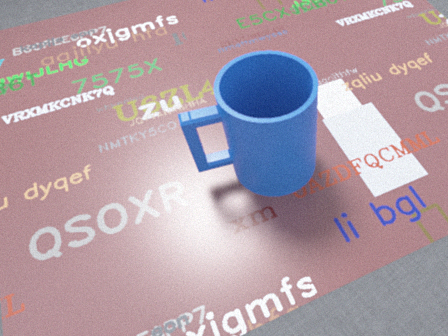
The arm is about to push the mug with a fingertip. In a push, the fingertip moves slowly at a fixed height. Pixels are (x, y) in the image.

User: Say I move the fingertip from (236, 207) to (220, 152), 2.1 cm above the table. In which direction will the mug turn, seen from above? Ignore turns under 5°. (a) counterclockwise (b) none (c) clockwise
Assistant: c
